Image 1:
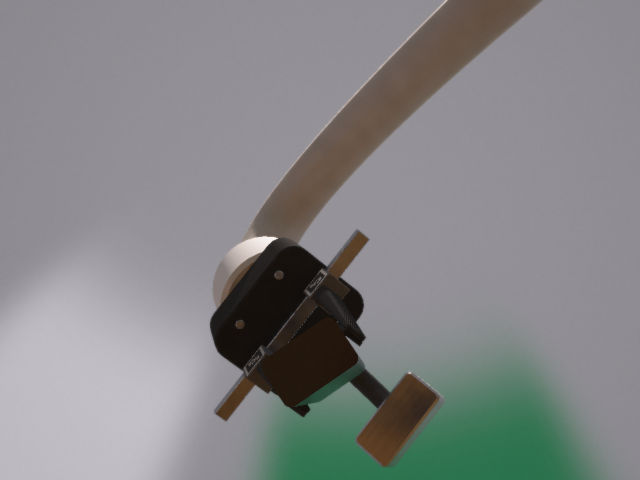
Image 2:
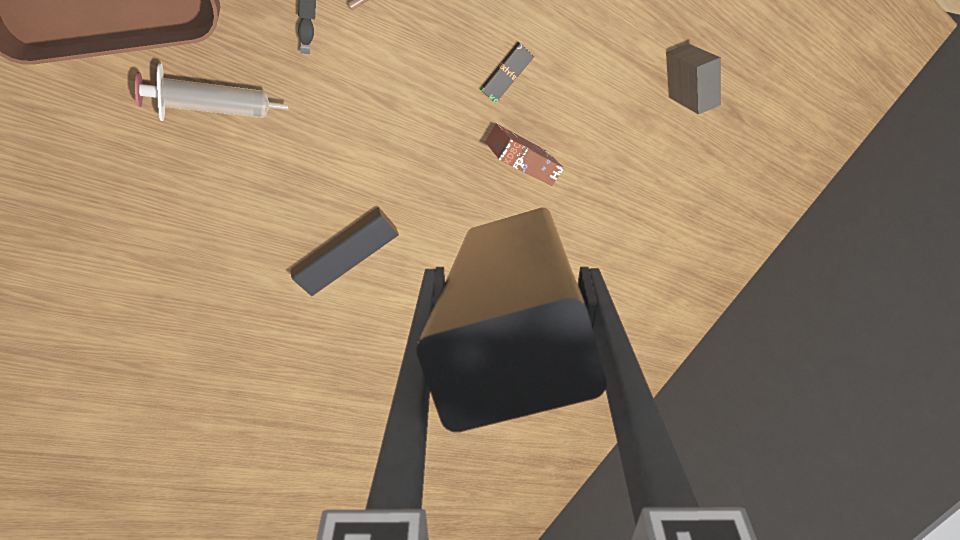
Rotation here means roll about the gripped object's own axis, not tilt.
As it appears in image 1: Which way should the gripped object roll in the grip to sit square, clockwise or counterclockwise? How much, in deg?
Counterclockwise, 17°
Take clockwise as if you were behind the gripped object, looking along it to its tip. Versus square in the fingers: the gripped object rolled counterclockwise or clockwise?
Counterclockwise
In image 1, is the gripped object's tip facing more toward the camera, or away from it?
Toward
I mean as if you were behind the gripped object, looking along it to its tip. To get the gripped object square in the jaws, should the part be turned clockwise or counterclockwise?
Clockwise
